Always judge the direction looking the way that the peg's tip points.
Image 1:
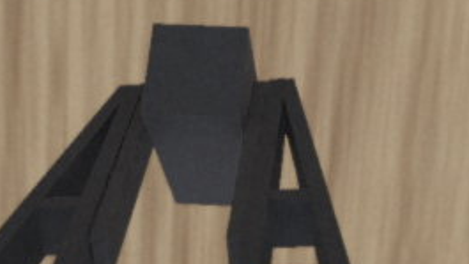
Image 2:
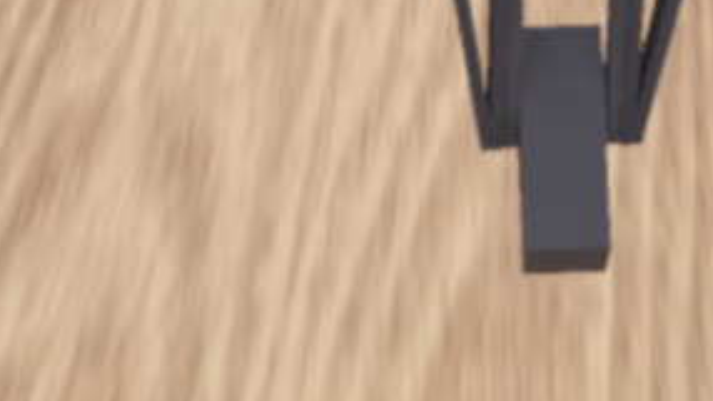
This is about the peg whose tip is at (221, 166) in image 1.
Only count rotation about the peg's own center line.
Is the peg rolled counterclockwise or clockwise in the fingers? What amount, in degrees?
clockwise, 4.1°
